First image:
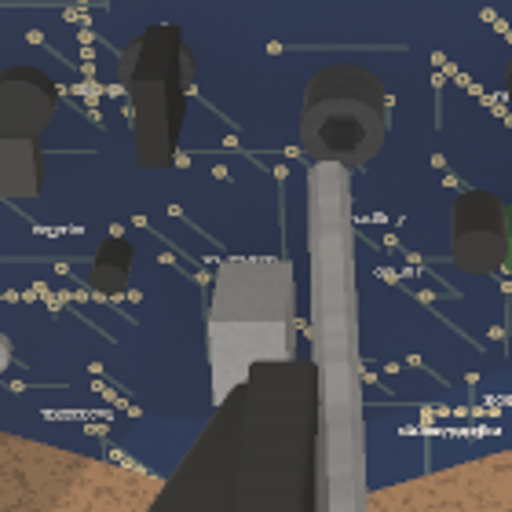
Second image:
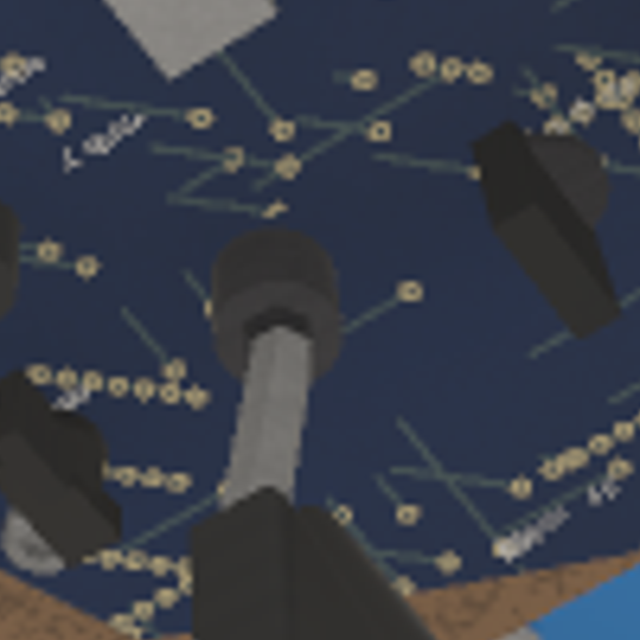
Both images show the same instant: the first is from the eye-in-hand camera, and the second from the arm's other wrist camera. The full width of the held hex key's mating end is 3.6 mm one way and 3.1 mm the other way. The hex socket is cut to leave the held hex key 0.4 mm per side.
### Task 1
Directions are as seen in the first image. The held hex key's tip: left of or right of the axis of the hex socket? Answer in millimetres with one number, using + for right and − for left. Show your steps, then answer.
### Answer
Tip at [328, 172], hex socket at [342, 133]
Gap along the axis ≈ 3.7 mm
Pushed straight in, it lands at [331, 146]
Its miss has a component of 9.7 px left
Scale that way ≈ 11.01 px/mm
Offset = 9.7 / 11.01 = 0.9 mm
Final answer: -0.9

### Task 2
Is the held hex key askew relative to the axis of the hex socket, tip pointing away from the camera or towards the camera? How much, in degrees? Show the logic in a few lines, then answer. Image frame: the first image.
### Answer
Tip at [328, 172]
30 mm back along its center line: [341, 491]
If it were straight, that would be at [299, 447]
The difference has a component of 45.8 px away from the camera
At about 10.55 px/mm, that's 45.8 / 10.55 = 4.3 mm
Its rear end leans asin(4.3 / 30) = 8° that way, so its tip points towards the camera
Final answer: towards, 8°

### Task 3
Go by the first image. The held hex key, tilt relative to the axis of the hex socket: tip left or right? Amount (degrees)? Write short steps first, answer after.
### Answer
Tip at [328, 172]
30 mm back along its center line: [341, 491]
If it were straight, that would be at [299, 447]
The difference has a component of 46.5 px right
At about 14.07 px/mm, that's 46.5 / 14.07 = 3.3 mm
Its rear end leans asin(3.3 / 30) = 6° that way, so its tip points left
Final answer: left, 6°

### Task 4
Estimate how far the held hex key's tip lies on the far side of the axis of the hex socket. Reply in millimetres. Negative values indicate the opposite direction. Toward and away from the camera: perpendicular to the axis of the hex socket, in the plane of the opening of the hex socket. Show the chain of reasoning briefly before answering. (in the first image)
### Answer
The first image: tip at [328, 172], hex socket at [342, 133]
The second image: tip at [283, 351], hex socket at [278, 336]
Let g be the gap along the axis, d the offset away from the first image's camera, and s the offset to the right in the first image
s ≈ -0.9 mm
In the first image it looks 3.4 mm out along the axis: 0.6 g + 0.8 d = 3.4
In the second image it looks 0.8 mm out along the axis: 0.6 g - 0.73 d + 0.32 s = 0.8
Solving: g = 3.7 mm, d = 1.5 mm
Final answer: 1.5

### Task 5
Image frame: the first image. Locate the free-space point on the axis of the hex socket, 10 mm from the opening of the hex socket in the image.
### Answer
[335, 206]

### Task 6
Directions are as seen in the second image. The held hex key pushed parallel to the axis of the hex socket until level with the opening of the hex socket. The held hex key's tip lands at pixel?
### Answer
[279, 311]

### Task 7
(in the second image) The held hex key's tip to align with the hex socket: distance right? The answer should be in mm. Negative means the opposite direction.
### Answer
-0.2

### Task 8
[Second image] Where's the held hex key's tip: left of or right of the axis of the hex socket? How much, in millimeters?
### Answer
right, 0.2 mm

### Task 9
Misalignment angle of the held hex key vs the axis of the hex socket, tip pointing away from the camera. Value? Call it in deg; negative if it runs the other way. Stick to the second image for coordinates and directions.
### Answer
5

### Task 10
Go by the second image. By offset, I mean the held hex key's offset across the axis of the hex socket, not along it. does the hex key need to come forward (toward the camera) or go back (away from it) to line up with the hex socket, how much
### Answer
back, 1.7 mm

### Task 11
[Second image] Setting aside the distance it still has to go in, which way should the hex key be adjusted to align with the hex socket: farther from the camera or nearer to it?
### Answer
Farther
